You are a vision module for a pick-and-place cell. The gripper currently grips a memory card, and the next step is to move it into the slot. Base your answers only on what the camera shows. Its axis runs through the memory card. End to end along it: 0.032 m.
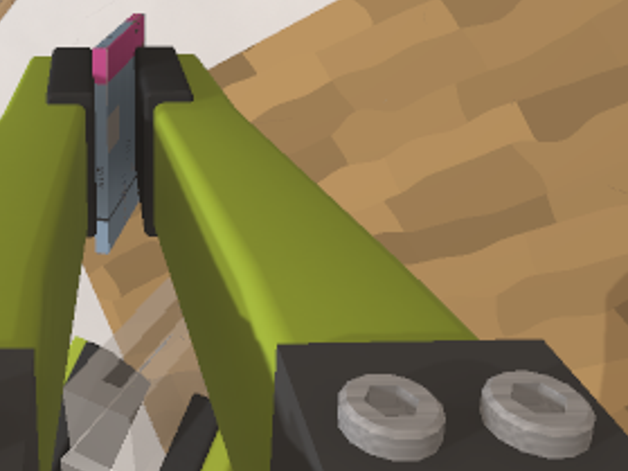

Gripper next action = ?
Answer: Tilt the memory card's rear end 5° to the left and 6° nearer to the camera, pivoting on its leading end. Turn it 19° clockwise, as seen from its rear end. Move the memory card 2.9 mm to the right and 5.0 mm further from the camera. Then push it straight in.
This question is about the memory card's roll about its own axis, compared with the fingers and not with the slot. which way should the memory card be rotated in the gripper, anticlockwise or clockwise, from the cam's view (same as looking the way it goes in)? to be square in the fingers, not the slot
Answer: anticlockwise
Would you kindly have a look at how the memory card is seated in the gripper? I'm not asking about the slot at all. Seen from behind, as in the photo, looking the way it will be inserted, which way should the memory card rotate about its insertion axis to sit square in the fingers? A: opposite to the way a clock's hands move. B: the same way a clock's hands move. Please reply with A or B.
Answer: A
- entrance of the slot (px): [150, 340]
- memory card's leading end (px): [122, 220]
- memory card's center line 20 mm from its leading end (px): [121, 103]
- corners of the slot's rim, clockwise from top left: [177, 298], [194, 303], [120, 388], [102, 380]
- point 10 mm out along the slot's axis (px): [146, 294]
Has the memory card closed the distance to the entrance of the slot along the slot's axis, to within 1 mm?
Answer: no
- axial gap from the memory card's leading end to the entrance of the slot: 28.7 mm
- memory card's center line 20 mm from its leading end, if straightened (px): [110, 109]
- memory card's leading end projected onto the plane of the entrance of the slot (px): [136, 360]
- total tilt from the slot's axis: 8°
